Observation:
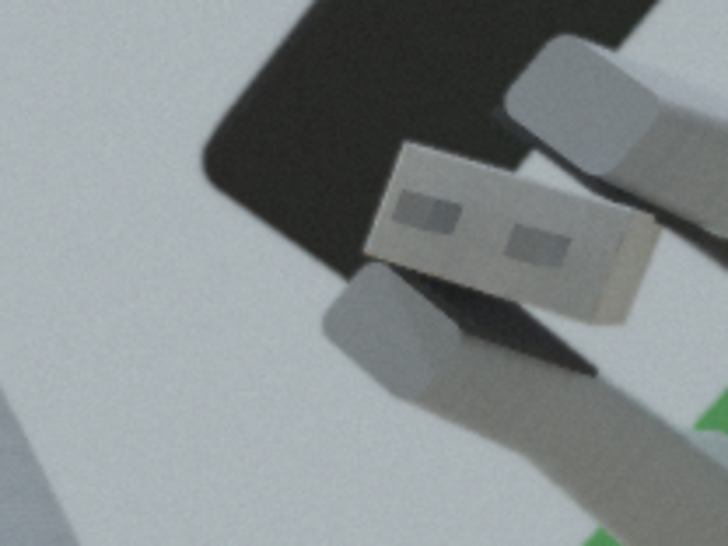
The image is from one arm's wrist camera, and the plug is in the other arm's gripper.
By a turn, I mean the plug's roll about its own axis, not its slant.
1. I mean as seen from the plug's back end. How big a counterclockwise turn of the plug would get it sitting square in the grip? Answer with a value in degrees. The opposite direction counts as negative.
+19.5
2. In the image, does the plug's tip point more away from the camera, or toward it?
toward
